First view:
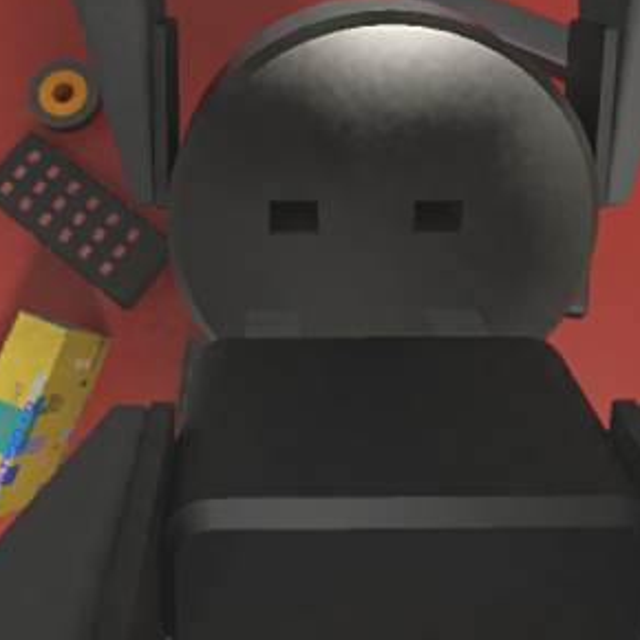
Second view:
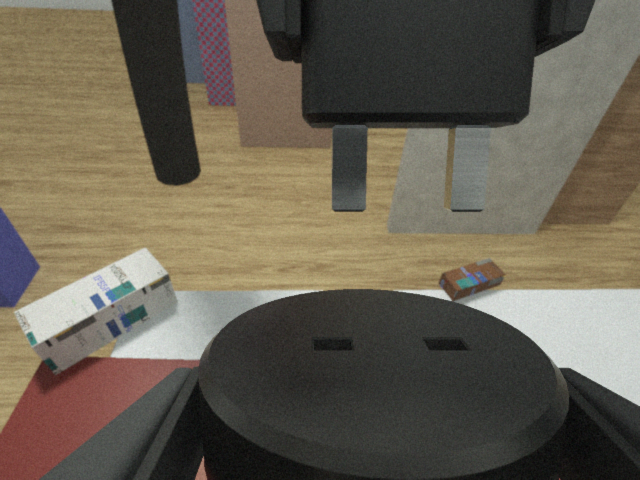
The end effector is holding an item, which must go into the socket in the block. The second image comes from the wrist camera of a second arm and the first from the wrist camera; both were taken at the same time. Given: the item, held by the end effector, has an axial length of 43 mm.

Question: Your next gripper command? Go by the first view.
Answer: Move the item 3.7 mm right and 2.9 mm toward the camera. Then push it straight in.
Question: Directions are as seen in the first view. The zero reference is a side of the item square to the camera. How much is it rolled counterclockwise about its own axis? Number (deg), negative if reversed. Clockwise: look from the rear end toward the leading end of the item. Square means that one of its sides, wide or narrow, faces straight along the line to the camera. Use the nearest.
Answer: -11
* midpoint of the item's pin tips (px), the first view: [361, 322]
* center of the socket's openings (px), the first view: [366, 217]
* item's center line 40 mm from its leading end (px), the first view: [409, 568]
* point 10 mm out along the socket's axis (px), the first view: [373, 244]
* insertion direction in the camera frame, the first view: [-0.02, -0.26, 0.97]
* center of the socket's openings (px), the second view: [389, 343]
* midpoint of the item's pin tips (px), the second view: [405, 210]
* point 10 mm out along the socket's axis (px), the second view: [390, 294]
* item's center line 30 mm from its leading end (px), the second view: [413, 41]
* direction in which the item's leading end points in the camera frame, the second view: [0.00, 0.98, 0.20]
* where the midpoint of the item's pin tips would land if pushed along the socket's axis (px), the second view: [400, 335]
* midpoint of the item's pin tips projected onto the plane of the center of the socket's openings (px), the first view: [346, 239]
